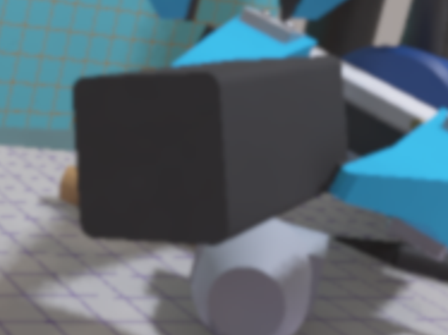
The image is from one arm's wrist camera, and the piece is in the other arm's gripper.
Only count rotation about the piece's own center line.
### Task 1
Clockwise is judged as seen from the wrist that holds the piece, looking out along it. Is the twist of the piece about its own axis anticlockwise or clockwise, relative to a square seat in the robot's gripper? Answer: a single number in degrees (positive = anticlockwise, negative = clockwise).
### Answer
-30.2
